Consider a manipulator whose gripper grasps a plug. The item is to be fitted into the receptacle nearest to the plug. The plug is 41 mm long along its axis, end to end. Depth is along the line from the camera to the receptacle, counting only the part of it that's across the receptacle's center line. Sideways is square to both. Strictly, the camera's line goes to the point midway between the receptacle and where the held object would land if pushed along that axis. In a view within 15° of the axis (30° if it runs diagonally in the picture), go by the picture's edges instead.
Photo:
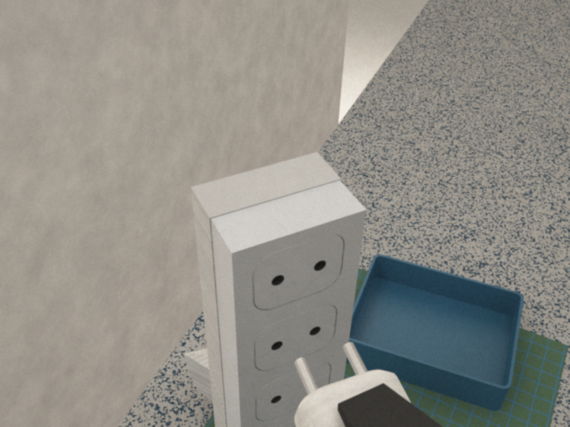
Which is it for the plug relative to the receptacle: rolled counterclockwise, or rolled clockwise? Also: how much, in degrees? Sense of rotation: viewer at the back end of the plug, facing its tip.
2° counterclockwise
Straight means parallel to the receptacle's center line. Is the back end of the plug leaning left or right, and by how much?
Left, 7°
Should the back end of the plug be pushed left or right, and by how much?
Right, 7°
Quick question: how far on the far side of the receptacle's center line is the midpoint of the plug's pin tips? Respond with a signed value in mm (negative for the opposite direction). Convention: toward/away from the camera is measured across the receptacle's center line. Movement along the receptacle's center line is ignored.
1
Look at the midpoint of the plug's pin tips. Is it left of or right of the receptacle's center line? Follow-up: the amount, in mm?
9 mm left
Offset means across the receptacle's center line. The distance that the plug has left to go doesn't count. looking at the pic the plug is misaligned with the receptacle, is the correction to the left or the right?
to the right
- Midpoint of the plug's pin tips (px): (323, 352)
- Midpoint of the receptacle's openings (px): (299, 272)
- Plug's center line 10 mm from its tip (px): (334, 375)
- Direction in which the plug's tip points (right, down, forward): [-0.35, -0.69, 0.63]
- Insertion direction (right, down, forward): [-0.44, -0.59, 0.67]
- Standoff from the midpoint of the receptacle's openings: 36 mm
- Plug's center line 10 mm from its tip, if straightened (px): (337, 373)
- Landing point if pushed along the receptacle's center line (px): (281, 286)
